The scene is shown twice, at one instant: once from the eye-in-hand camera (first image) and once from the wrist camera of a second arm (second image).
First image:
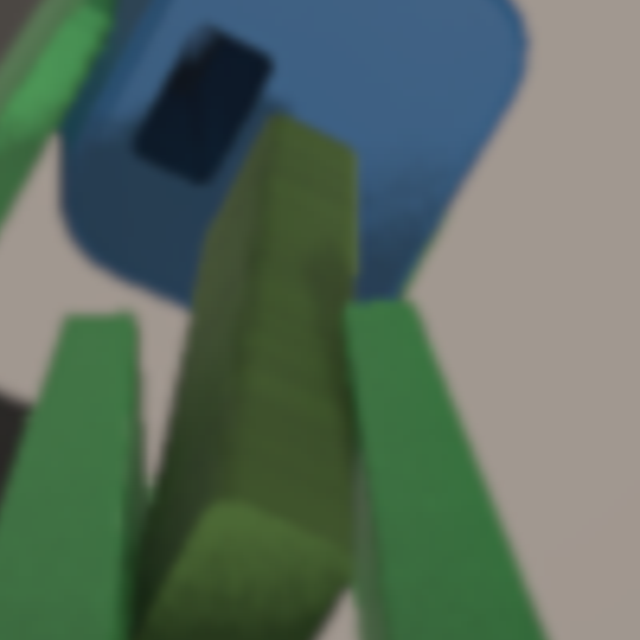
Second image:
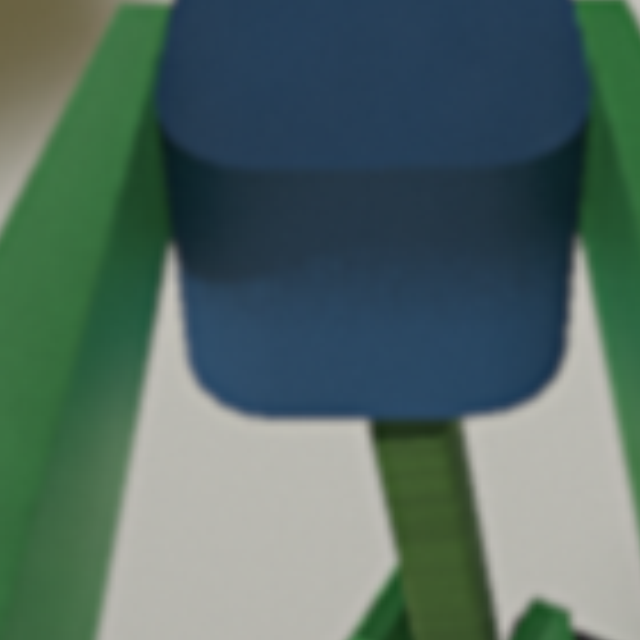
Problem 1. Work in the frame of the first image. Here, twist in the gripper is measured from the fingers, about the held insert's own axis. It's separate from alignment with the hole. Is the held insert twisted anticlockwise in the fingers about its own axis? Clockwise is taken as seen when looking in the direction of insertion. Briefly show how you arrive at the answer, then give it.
Across its leading end, its midline runs from (235, 179) to (325, 222)
Square in the fingers, that would run from (230, 201) to (330, 200)
So it's rolled about 28° clockwise
Final answer: No

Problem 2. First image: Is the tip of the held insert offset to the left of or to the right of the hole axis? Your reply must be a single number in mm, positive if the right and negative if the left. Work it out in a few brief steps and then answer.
Leading end at (280, 200), hole at (202, 105)
Gap along the axis ≈ 16.5 mm
Pushed straight in, it lands at (258, 128)
Its miss has a component of 48.1 px to the right
Scale that way ≈ 12.83 px/mm
Offset = 48.1 / 12.83 = 3.7 mm
Final answer: 3.7

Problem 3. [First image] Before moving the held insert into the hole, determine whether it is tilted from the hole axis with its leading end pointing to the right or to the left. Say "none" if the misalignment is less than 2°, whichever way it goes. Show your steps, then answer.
Leading end at (280, 200)
50 mm back along its center line: (240, 546)
If it were straight, that would be at (390, 567)
The difference has a component of 139.7 px to the left
At about 21.28 px/mm, that's 139.7 / 21.28 = 6.6 mm
Its back end leans asin(6.6 / 50) = 8° that way, so its leading end points to the right
Final answer: Right

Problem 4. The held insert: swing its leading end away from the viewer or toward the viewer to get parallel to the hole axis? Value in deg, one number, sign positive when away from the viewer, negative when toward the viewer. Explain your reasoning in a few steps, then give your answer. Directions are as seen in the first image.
Leading end at (280, 200)
50 mm back along its center line: (240, 546)
If it were straight, that would be at (390, 567)
The difference has a component of 53.5 px toward the viewer
At about 18.45 px/mm, that's 53.5 / 18.45 = 2.9 mm
Its back end leans asin(2.9 / 50) = 3° that way, so its leading end points away from the viewer
Final answer: -3

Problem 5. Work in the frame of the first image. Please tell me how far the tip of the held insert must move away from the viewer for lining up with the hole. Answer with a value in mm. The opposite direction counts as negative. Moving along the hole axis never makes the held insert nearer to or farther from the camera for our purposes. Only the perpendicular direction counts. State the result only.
-2.9

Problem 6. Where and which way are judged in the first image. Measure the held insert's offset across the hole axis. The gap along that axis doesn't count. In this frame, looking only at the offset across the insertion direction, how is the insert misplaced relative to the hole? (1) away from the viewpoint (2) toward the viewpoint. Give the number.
1

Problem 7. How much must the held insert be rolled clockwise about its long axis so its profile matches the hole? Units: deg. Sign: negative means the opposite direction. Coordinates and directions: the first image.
2
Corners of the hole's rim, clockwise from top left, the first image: (197, 17), (282, 59), (207, 191), (124, 152)
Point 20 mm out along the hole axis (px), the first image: (222, 194)
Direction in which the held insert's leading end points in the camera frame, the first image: [0.02, -0.32, 0.95]
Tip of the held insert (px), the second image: (410, 383)
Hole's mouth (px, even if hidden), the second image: (467, 256)
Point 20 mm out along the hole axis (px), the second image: (462, 411)
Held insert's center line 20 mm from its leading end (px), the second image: (437, 525)
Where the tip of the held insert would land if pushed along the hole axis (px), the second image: (410, 254)
